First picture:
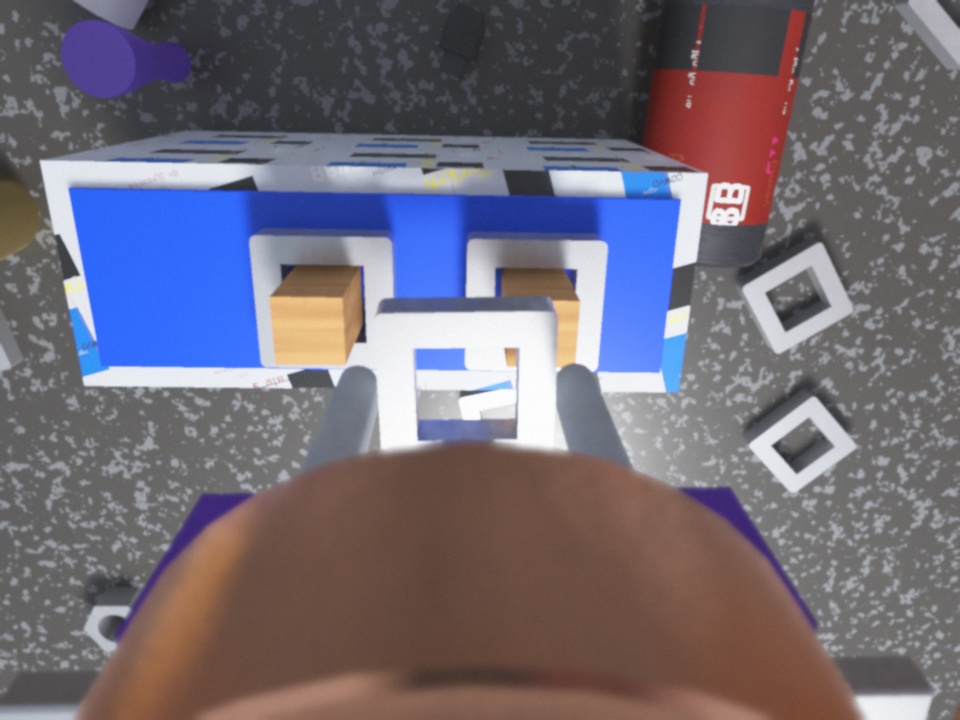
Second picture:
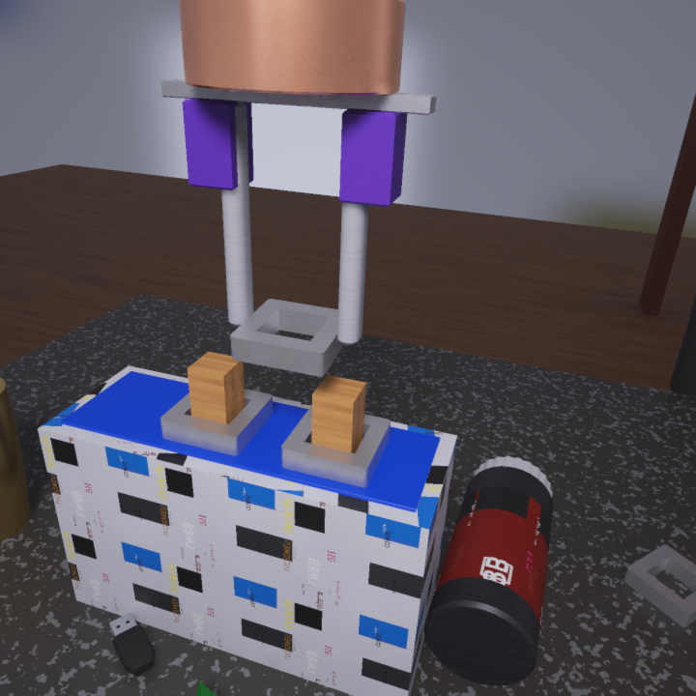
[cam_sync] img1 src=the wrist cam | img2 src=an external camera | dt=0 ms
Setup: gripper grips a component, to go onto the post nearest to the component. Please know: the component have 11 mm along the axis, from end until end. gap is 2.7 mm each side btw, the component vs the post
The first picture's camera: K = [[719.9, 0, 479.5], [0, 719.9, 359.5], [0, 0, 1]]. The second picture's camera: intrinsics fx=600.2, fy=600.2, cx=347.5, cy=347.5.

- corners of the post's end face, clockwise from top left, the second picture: [327, 374], [366, 382], [353, 402], [312, 394]
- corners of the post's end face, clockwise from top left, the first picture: [508, 300], [580, 301], [575, 368], [506, 367]
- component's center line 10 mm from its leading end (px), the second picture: [293, 326]
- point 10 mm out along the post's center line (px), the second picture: [340, 369]
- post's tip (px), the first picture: [542, 334]
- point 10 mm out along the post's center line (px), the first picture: [546, 347]
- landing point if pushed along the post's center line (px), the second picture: [294, 383]
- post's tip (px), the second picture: [339, 388]
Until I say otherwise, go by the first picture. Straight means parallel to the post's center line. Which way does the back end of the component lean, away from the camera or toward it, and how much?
Away from the camera, 3 degrees.
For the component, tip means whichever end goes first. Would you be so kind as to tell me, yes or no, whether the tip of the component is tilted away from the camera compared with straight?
No
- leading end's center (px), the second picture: [293, 346]
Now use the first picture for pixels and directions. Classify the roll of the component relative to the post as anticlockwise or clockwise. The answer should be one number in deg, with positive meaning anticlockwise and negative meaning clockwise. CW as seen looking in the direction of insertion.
1
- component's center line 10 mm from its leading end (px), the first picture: [466, 393]
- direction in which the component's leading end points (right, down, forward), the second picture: [-0.04, 0.88, 0.48]
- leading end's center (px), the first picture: [466, 375]
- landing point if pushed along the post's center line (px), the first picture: [466, 348]
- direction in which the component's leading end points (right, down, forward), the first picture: [-0.03, -0.41, 0.91]
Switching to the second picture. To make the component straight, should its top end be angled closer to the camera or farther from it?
It should be angled farther from the camera.
